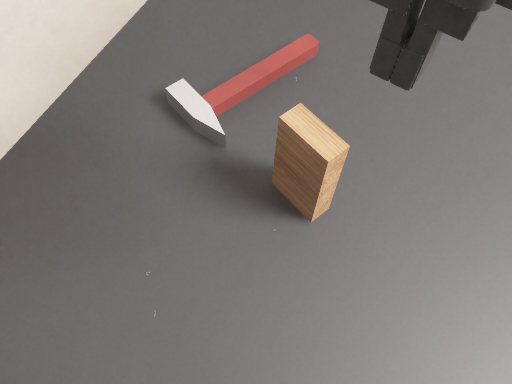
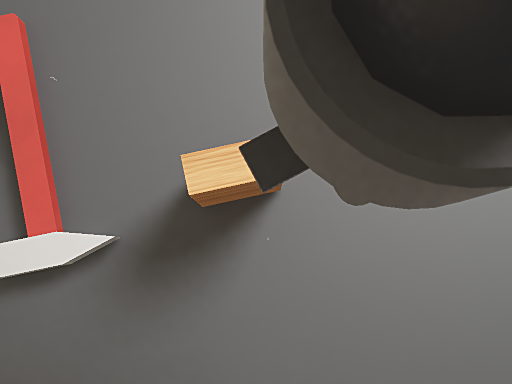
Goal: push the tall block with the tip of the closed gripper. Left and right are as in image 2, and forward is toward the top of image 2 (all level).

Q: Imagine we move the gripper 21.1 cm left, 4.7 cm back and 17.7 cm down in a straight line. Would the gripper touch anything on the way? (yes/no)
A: no
